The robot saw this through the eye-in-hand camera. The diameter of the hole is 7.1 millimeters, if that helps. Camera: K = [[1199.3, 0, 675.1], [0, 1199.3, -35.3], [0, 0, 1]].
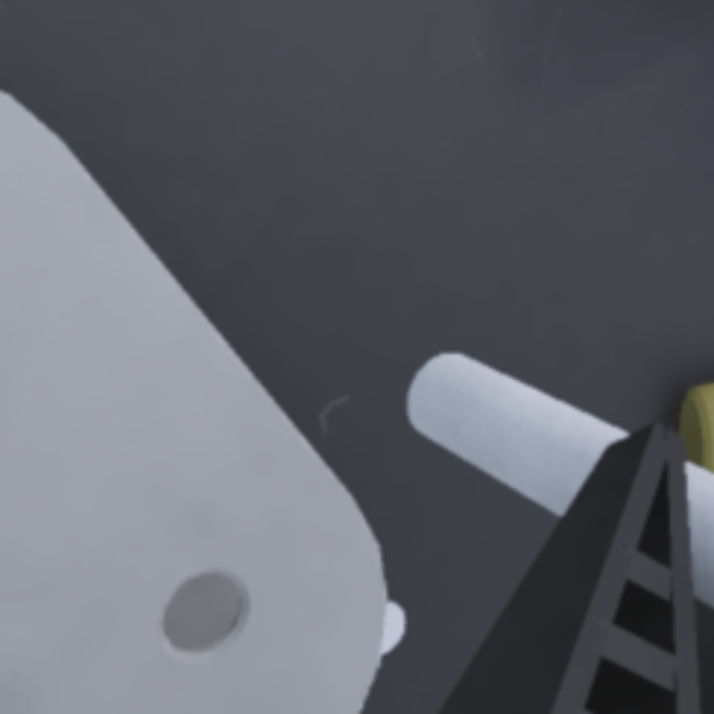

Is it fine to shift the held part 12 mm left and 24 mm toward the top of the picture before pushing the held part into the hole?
No. That move goes the wrong way. Tilt the held part's rear end 7.7° left and 4.6° toward the top of the picture, pivoting on its tip. Shift the held part 12 mm left and 24 mm toward the bottom of the picture. Then push it straight in.
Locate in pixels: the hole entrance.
(204, 615)
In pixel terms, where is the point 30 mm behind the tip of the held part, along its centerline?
(682, 521)
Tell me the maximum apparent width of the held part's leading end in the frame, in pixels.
75 px
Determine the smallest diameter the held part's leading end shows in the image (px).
57 px
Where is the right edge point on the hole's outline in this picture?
(243, 606)
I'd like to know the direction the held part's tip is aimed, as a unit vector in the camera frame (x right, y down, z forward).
[-0.65, 0.00, 0.76]
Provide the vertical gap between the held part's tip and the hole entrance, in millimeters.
28 mm
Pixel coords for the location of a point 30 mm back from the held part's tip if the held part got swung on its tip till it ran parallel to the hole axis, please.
(631, 495)
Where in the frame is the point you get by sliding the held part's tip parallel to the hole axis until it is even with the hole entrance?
(334, 335)
